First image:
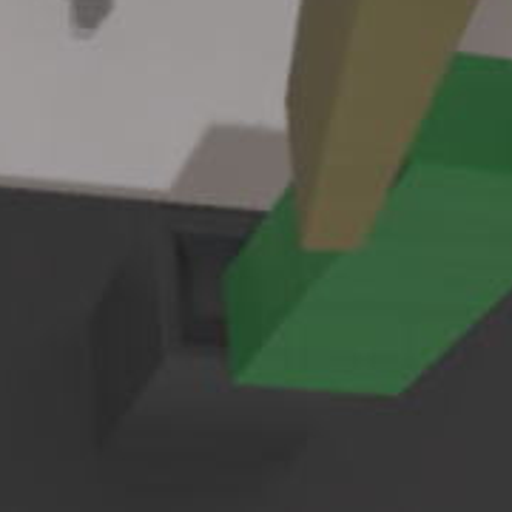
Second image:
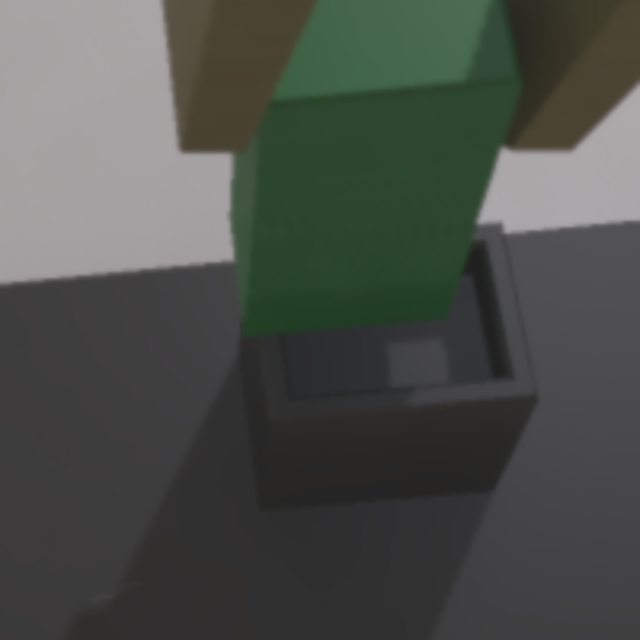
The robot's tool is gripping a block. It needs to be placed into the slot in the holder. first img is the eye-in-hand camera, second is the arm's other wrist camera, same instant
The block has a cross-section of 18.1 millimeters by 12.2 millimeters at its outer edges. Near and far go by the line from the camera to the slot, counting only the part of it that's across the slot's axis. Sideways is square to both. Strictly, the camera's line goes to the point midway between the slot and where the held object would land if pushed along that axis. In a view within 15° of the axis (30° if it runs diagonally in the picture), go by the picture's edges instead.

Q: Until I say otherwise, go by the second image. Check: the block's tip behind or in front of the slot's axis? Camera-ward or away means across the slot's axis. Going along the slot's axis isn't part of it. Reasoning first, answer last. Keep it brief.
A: The second image: bottom at (335, 269), slot at (388, 319)
The first image: bottom at (308, 337), slot at (266, 289)
Let g be the gap along the axis, d the offset away from the second image's camera, and s the offset to the right in the second image
s ≈ -5.6 mm
In the second image it looks 3.3 mm out along the axis: 0.41 g + 0.91 d + 0.04 s = 3.3
In the first image it looks -1.3 mm out along the axis: 0.58 g - 0.77 d - 0.27 s = -1.3
Solving: g = 0.2 mm, d = 3.8 mm
Answer: Behind
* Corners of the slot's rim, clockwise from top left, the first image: (176, 228), (342, 243), (356, 351), (185, 339)
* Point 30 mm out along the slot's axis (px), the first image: (387, 134)
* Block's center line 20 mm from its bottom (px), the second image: (353, 166)
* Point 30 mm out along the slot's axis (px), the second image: (428, 160)
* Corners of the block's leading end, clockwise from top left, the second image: (234, 224), (420, 207), (439, 317), (248, 333)
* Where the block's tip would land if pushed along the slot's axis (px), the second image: (334, 270)
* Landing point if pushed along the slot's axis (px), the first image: (307, 338)
